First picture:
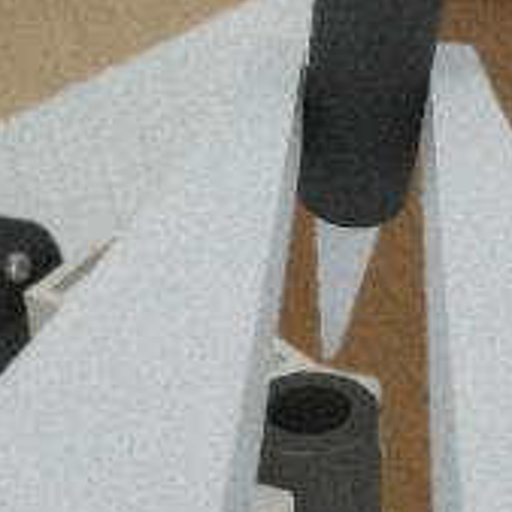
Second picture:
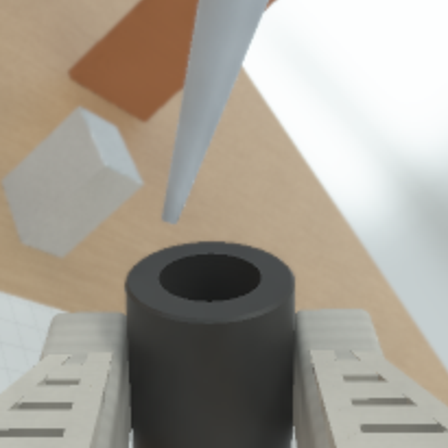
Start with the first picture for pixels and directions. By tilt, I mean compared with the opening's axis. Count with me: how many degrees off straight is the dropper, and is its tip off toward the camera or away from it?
22 degrees, away from the camera.
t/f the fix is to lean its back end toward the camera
false
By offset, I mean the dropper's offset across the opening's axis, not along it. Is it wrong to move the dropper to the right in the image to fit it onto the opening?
Yes
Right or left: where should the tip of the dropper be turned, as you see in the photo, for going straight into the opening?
right
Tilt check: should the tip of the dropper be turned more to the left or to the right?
right
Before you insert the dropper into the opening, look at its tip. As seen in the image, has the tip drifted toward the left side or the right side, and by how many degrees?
The left side, 5 degrees
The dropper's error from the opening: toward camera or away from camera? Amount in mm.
Away from camera, 4 mm.
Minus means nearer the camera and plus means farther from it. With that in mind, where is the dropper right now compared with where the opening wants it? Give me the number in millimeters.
+4 mm
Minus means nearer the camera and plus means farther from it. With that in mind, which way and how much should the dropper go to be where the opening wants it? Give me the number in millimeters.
-4 mm
